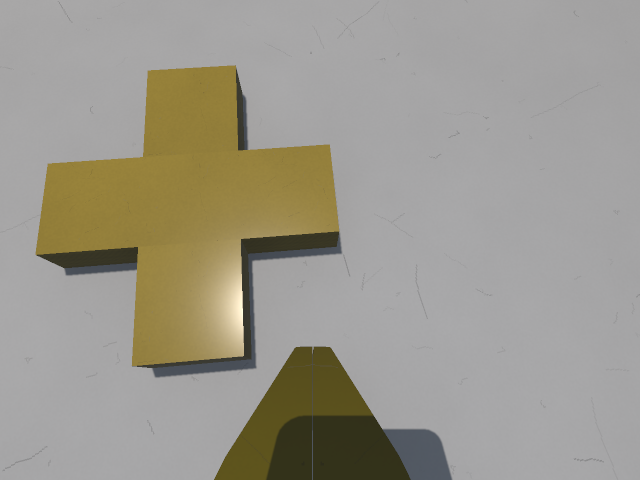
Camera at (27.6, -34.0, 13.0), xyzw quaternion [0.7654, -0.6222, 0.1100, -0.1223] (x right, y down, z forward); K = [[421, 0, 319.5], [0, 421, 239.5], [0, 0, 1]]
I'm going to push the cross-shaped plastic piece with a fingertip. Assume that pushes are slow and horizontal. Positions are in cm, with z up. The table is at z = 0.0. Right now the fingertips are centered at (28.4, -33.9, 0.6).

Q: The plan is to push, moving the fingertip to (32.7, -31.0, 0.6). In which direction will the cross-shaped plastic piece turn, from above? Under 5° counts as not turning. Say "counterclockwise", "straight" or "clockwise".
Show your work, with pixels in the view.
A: The push goes from (312, 352) to (253, 199).
In the view, it goes mostly up.
The center of mass is at (196, 206).
The push's line passes right of the center of mass.
Pushing up, right of the center of mass, turns it counterclockwise.
Answer: counterclockwise
